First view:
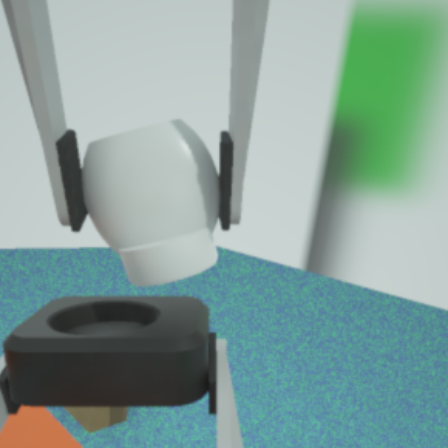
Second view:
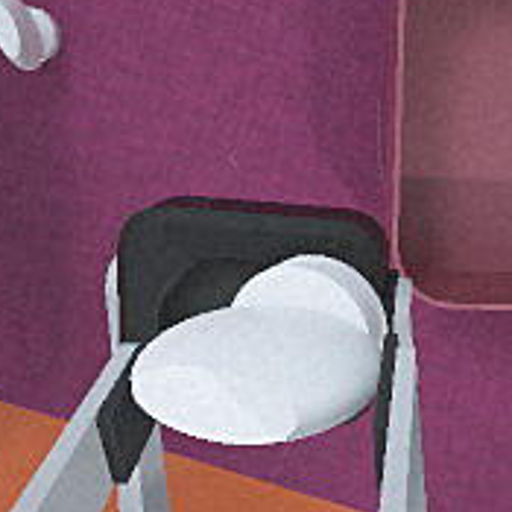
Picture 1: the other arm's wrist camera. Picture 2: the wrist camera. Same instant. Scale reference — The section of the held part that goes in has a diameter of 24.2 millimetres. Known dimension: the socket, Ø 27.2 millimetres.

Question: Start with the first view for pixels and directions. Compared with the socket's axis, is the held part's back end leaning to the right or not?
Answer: No
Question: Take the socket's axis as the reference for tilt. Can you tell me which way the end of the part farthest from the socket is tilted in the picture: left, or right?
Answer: Left
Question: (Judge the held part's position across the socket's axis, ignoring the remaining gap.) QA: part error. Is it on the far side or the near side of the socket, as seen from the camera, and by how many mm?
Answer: Far side, 2.8 mm
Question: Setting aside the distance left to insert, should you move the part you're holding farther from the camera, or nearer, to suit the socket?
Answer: Nearer
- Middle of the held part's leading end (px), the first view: x=174, y=270
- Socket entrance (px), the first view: x=105, y=315
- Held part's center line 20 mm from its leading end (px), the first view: x=152, y=194
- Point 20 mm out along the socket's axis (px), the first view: x=98, y=237
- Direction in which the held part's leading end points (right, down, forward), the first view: [0.24, 0.92, 0.32]
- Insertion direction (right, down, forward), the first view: [0.00, 0.95, 0.30]
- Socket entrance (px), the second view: x=231, y=331
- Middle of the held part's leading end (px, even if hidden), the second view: x=320, y=324
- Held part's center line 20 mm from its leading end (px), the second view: x=266, y=365
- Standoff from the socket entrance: 10.4 mm
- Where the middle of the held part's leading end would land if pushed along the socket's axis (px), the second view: x=329, y=307
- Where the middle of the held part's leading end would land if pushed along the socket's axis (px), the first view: x=175, y=308
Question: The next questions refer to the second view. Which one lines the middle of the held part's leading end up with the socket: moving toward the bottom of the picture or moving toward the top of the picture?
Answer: Down
